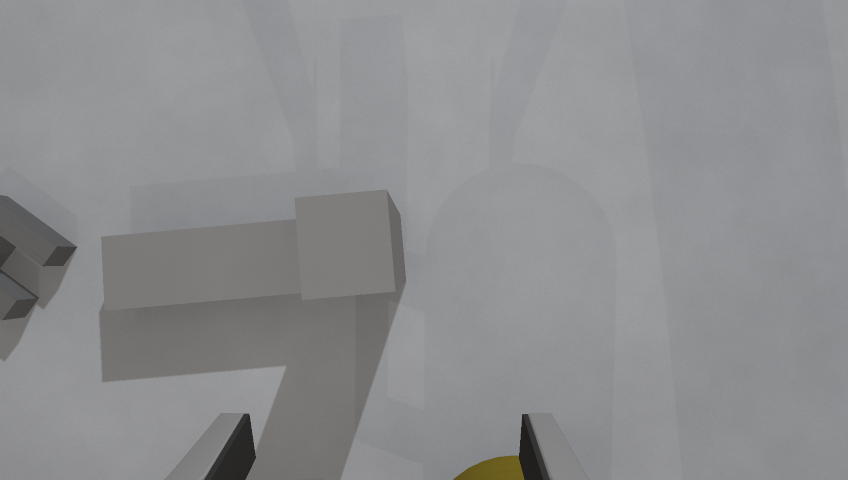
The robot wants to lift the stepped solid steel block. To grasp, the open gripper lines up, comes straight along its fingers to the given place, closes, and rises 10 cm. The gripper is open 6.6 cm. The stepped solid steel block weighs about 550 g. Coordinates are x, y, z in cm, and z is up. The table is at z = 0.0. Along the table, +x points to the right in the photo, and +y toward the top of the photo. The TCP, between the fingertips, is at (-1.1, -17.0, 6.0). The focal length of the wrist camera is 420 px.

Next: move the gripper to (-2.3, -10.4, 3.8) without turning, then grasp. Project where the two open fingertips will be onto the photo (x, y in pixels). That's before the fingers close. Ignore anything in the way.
(248, 188) and (461, 188)

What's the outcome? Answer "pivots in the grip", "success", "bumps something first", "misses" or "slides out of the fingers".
success
